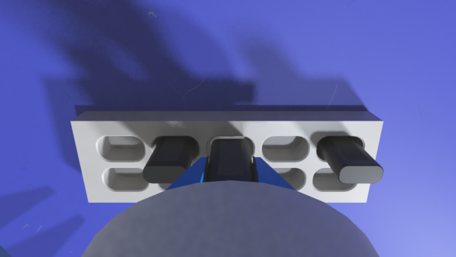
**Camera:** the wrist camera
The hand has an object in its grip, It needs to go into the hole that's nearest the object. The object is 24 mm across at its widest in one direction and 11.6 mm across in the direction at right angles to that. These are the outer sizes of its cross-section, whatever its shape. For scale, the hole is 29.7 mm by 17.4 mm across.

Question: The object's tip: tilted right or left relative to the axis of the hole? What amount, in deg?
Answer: 0°
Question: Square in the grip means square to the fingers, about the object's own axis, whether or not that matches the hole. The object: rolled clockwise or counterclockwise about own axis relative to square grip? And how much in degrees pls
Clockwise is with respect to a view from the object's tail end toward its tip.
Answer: 0°
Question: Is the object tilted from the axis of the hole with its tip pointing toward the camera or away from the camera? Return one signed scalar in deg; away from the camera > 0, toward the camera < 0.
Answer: 0
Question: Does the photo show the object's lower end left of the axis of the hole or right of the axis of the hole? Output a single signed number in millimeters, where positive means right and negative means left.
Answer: 0
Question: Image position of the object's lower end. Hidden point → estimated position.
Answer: (230, 146)
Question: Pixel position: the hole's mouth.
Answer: (230, 149)
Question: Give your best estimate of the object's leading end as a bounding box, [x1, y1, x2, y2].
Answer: [212, 139, 248, 154]
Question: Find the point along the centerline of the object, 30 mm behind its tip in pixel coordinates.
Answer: (230, 171)
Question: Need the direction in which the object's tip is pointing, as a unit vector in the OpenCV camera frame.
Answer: [0.00, -0.37, 0.93]
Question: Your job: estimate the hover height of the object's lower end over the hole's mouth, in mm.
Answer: 2 mm
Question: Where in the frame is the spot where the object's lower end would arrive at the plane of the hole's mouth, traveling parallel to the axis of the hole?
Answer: (230, 145)
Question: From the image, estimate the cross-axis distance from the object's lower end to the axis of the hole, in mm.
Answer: 3 mm
